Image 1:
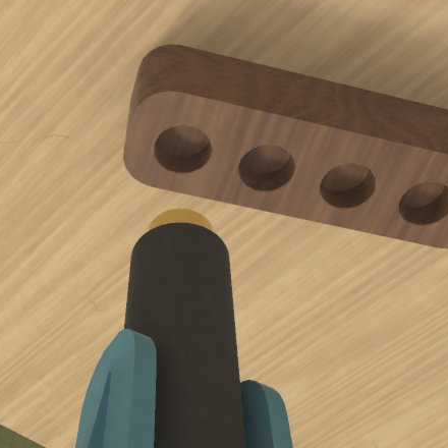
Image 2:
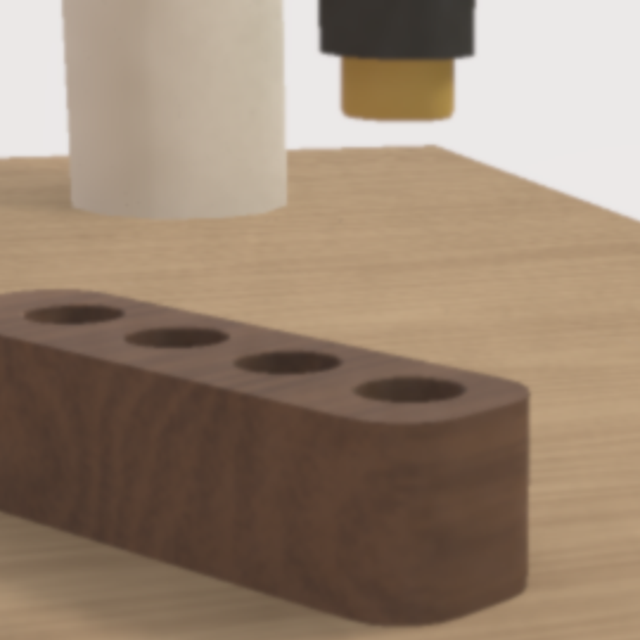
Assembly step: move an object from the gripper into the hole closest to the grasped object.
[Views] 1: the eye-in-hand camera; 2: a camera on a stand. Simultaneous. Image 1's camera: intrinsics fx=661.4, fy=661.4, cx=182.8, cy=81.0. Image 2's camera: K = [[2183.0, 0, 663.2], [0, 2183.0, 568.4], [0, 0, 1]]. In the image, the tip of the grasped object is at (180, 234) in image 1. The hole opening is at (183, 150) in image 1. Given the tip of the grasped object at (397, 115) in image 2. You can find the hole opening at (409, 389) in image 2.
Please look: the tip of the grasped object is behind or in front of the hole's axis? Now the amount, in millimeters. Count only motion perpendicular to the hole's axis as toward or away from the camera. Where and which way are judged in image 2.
In front, 4.4 mm
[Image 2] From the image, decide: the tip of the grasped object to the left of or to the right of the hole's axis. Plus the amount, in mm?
Left, 1.6 mm
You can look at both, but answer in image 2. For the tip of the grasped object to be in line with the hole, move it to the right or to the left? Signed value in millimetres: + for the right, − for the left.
1.6
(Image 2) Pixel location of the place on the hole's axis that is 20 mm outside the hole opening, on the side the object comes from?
(408, 268)
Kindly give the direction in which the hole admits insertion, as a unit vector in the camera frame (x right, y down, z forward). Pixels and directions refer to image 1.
[0.00, -0.48, 0.88]
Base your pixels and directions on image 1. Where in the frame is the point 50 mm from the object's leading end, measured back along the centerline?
(179, 411)
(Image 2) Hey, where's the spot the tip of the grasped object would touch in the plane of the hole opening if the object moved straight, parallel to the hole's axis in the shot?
(399, 395)
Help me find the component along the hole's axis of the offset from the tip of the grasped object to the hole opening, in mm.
44.9 mm
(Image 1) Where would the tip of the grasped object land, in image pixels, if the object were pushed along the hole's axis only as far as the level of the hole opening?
(180, 138)
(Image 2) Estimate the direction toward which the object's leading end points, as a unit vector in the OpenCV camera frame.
[-0.03, 0.95, 0.31]
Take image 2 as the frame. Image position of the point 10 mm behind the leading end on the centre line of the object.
(397, 50)
